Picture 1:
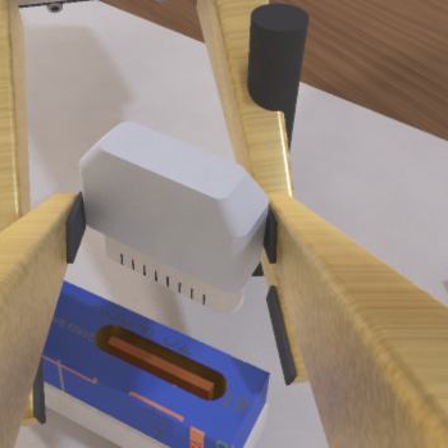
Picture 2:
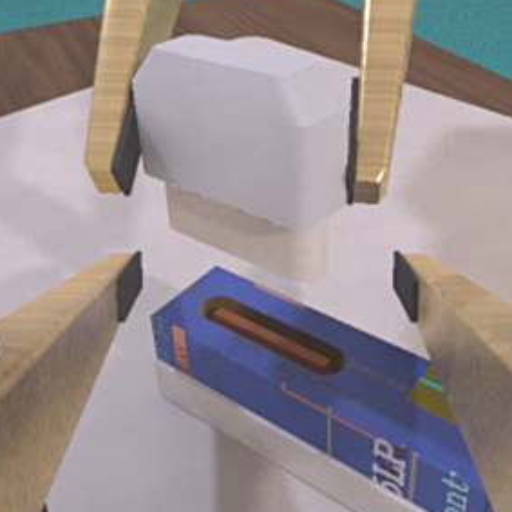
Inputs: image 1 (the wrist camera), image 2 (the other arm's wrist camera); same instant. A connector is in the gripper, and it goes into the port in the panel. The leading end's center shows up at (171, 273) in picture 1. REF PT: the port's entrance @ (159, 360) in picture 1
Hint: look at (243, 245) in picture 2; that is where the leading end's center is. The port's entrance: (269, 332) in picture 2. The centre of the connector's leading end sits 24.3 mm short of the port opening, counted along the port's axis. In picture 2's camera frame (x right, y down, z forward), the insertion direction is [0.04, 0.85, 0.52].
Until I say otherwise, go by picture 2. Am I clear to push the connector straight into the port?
Not yet. Swing the connector's top 4 degrees to the near side, pivoting on its leading end. Twist it 2 degrees counterclockwise, as seen from its top. Shift the connector 3.8 mm right and 4.3 mm to the far side. Then slide it straight in.
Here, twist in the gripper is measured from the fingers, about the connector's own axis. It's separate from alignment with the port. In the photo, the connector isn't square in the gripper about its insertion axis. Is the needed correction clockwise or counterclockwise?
Counterclockwise
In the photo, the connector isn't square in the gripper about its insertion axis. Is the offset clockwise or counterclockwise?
Clockwise
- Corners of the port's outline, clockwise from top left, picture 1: (107, 319), (232, 377), (216, 406), (88, 344)
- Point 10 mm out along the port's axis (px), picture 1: (158, 333)
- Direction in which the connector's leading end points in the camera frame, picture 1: [0.00, 0.74, 0.67]
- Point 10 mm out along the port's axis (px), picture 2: (267, 292)
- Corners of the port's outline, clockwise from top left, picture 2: (192, 311), (217, 291), (353, 355), (330, 380)
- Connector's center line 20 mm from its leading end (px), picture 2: (237, 139)
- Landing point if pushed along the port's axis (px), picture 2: (250, 349)
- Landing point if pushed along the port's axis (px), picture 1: (171, 342)
